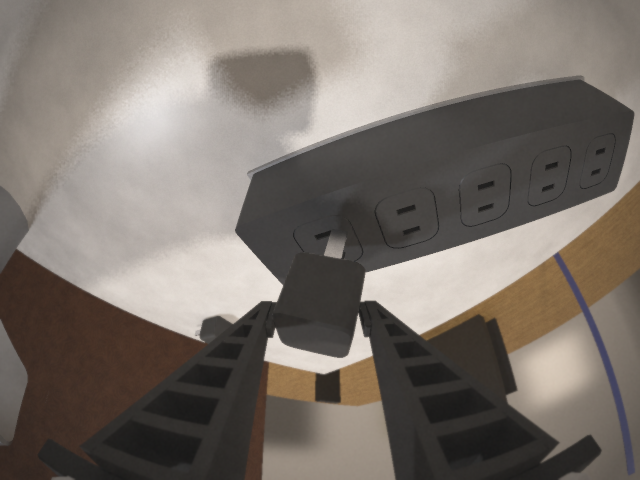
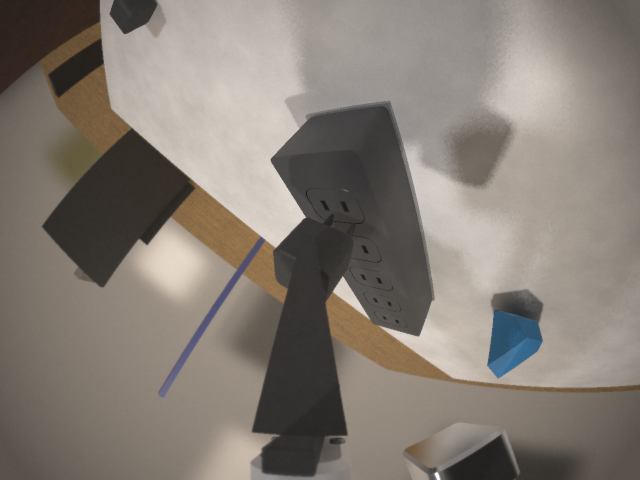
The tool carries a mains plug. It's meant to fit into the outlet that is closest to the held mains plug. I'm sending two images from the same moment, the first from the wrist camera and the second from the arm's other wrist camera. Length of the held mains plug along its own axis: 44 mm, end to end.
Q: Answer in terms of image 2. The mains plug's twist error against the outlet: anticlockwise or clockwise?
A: The twist error is clockwise.

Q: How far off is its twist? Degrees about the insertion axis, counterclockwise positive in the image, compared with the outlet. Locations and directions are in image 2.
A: -23

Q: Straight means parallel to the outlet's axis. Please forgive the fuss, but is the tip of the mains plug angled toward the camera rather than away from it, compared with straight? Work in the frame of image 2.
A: No

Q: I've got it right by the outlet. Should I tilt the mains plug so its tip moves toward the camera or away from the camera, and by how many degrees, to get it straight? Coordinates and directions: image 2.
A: Tip toward the camera, 13°

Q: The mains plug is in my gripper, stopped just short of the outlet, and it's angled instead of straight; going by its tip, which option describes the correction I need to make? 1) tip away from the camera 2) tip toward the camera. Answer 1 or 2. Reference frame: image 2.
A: 2

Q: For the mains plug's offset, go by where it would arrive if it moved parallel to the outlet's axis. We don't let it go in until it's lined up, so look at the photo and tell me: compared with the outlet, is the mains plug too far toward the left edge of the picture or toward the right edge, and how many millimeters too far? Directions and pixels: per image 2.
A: Toward the right edge, 8 mm

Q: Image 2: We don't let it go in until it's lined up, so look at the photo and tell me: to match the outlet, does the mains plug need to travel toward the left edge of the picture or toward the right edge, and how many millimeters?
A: Toward the left edge, 8 mm

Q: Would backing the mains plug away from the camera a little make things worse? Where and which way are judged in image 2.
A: Yes

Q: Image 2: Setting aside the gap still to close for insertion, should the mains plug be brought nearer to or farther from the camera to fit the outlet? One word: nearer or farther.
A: nearer

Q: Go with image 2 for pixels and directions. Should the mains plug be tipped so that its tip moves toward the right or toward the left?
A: Its tip should move toward the left.
